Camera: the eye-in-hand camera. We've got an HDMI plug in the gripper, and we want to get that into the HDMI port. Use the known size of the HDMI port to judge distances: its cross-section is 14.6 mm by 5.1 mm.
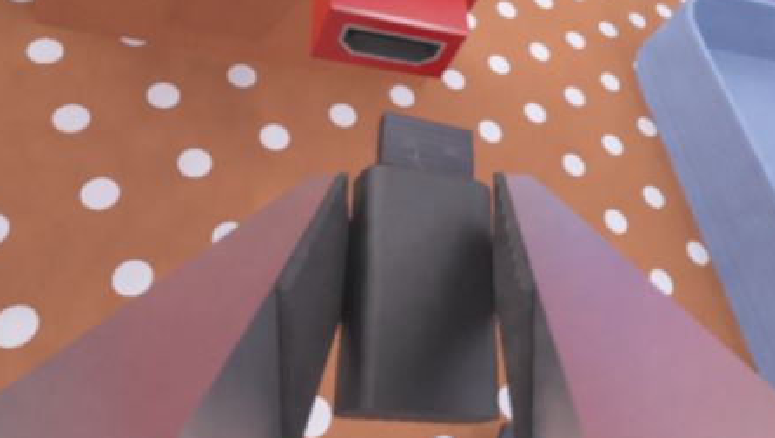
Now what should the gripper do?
Swing the HDMI plug's back end 6° right and 4° to the near side, pivoting on its tip. Twist it 2° counterclockwise, as seen from its back end. Shift the HDMI plug 4.0 mm left and 7.6 mm to the near side. Then push it straight in.
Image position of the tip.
(424, 127)
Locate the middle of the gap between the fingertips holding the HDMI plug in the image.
(421, 230)
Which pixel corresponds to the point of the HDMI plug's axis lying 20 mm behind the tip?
(421, 262)
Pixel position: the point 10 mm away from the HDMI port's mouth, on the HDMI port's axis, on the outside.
(394, 101)
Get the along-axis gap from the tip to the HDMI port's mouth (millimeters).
9.7
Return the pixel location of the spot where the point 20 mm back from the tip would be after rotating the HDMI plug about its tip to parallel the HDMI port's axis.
(437, 257)
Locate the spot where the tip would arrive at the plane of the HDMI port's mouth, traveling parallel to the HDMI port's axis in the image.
(419, 75)
